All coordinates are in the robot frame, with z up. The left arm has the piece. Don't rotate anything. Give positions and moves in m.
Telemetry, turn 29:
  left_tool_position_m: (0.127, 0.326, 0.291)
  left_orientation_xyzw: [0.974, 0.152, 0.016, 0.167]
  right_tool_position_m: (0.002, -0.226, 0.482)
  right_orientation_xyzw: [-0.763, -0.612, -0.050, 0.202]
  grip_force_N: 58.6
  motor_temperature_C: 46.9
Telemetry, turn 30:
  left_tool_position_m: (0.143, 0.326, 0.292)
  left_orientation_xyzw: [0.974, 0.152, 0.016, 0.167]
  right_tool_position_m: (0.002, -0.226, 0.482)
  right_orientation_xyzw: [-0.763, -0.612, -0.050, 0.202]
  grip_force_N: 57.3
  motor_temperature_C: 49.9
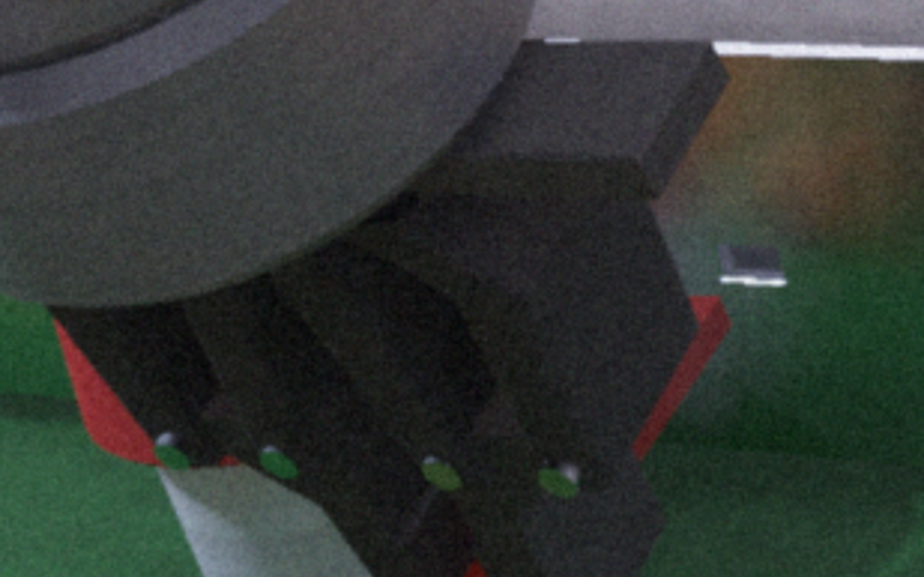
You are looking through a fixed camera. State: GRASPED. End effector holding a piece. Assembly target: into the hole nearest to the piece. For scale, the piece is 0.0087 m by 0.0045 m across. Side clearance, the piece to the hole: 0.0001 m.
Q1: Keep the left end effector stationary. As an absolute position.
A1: (0.143, 0.326, 0.292)
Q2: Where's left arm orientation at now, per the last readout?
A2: [0.974, 0.152, 0.016, 0.167]
